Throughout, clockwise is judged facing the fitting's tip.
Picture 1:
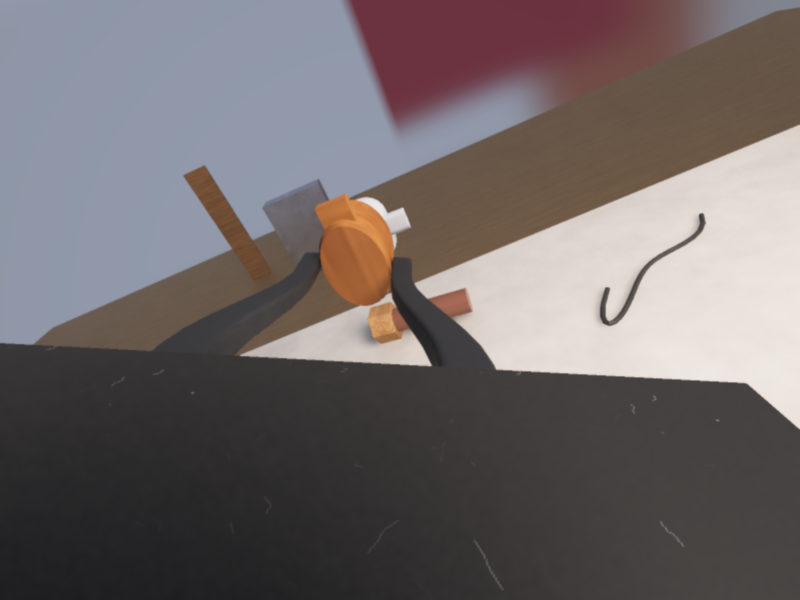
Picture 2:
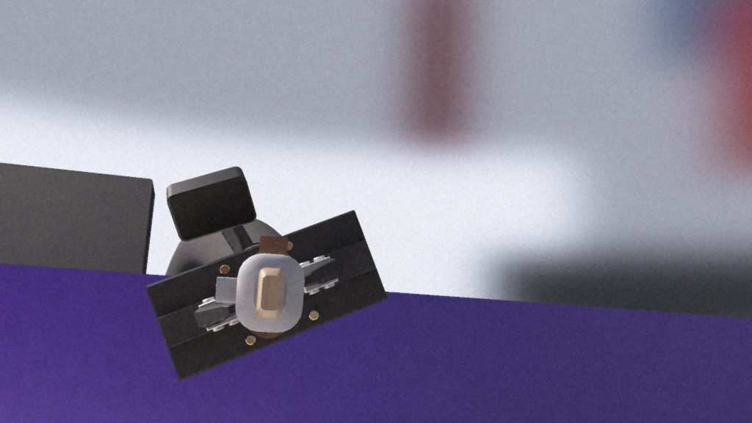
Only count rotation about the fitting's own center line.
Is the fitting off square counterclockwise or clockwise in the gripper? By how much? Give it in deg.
24.7° clockwise
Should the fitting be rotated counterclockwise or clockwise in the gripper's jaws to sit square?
counterclockwise
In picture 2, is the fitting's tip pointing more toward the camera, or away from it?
toward
